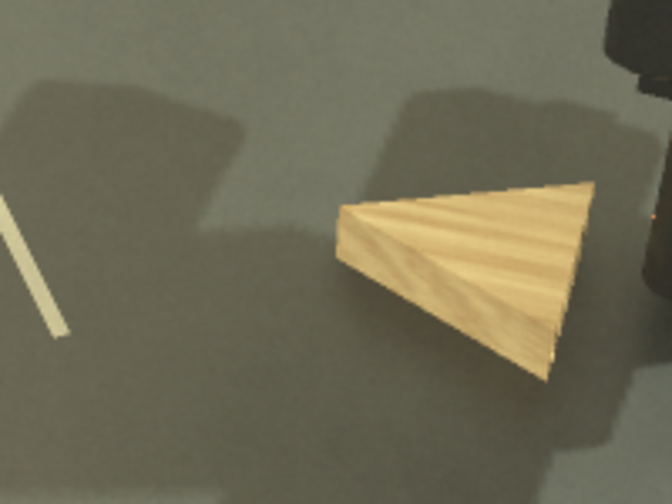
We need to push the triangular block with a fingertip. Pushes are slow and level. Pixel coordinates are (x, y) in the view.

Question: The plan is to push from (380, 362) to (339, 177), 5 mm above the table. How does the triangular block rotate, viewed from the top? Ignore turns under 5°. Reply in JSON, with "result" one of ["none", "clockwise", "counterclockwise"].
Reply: {"result": "clockwise"}
